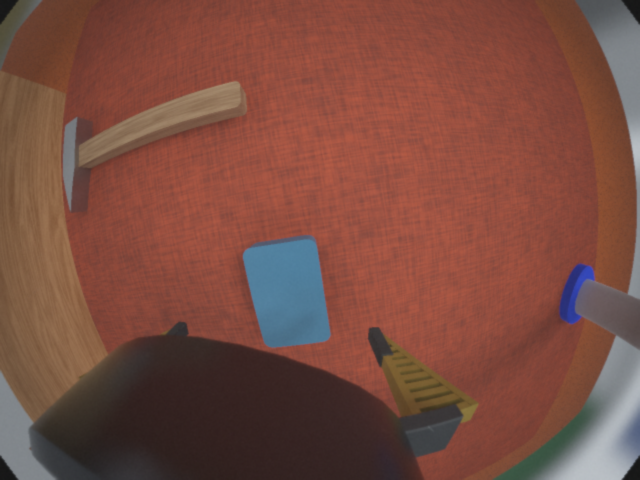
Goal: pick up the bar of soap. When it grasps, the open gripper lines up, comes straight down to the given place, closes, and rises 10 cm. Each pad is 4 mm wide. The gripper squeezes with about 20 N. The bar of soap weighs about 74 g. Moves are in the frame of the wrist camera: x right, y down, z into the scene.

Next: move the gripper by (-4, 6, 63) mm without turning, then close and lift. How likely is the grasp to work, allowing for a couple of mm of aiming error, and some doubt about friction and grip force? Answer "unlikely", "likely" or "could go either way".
likely

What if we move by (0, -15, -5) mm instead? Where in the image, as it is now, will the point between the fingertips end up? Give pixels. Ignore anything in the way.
(269, 308)

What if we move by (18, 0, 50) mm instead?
(312, 307)

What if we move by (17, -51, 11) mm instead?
(309, 228)
